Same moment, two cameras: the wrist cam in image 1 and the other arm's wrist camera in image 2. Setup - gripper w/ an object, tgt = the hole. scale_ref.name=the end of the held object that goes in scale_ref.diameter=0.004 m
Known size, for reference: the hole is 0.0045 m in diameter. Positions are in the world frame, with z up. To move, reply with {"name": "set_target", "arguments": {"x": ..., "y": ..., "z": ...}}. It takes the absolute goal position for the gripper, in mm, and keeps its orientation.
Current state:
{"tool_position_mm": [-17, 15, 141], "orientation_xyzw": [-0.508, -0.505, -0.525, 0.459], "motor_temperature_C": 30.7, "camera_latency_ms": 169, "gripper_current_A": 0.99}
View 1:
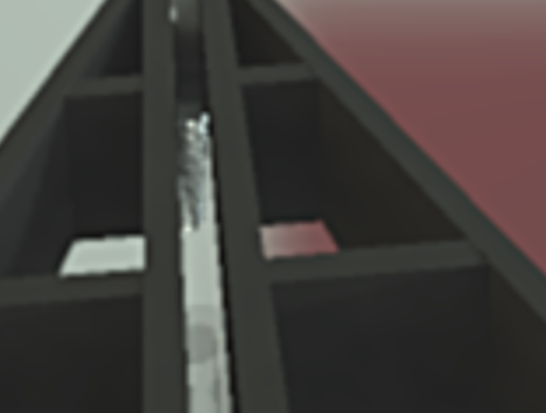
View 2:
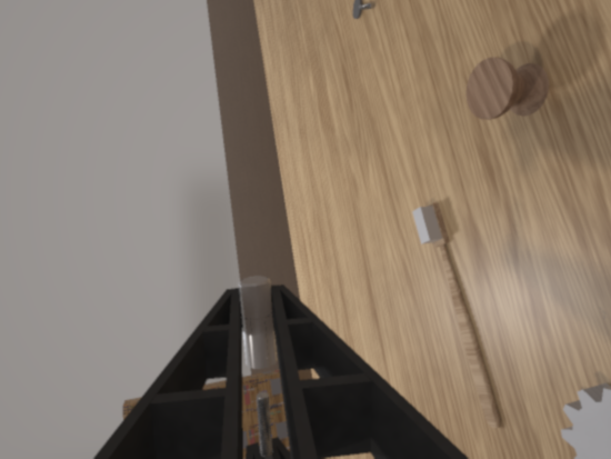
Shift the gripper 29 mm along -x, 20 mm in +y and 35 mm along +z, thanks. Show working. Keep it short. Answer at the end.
Now at [-17, 15, 141]
Move by [-29, 20, 35]
x: -17 - 29 = -46
y: 15 + 20 = 35
z: 141 + 35 = 176
Answer: {"name": "set_target", "arguments": {"x": -46, "y": 35, "z": 176}}
